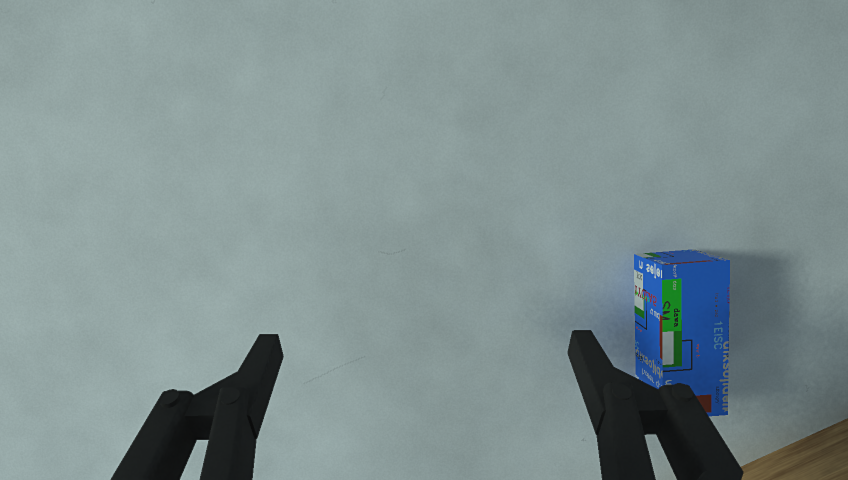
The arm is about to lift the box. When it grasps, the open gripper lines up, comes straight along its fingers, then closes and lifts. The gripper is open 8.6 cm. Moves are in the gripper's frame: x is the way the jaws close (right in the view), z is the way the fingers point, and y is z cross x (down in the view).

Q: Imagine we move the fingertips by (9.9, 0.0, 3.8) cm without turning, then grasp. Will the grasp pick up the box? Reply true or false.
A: false

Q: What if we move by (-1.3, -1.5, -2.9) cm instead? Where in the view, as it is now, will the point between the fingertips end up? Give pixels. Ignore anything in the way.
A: (369, 389)

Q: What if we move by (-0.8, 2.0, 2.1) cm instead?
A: (402, 341)

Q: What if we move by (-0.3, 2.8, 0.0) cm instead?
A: (417, 404)

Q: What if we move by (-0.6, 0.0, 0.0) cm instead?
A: (406, 344)
